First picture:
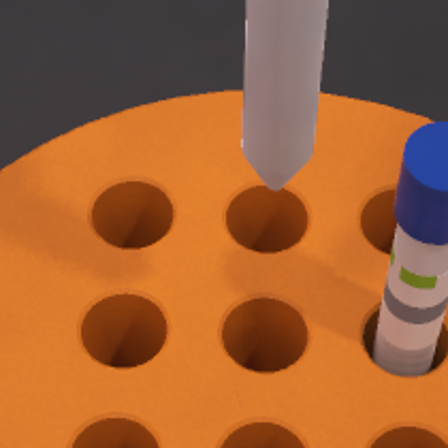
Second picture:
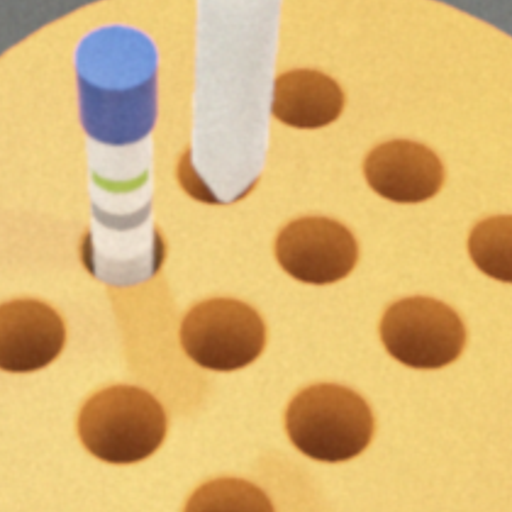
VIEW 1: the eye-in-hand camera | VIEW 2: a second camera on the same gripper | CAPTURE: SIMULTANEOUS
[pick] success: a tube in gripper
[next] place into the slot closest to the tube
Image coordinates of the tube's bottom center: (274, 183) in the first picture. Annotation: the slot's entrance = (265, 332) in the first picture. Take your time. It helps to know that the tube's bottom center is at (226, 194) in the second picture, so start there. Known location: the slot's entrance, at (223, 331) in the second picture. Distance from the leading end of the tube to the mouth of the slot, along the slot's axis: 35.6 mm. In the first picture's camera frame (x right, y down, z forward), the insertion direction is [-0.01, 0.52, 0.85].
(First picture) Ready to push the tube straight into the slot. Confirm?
Yes. It's lined up and straight, so guide it straight in.
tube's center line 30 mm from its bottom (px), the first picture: (285, 25)
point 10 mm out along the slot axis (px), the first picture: (267, 297)
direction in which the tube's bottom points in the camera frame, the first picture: [-0.01, 0.52, 0.85]
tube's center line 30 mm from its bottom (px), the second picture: (236, 35)
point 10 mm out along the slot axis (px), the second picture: (225, 295)
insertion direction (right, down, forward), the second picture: [-0.01, 0.52, 0.85]
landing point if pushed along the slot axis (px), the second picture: (217, 336)
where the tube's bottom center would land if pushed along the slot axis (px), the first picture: (265, 325)
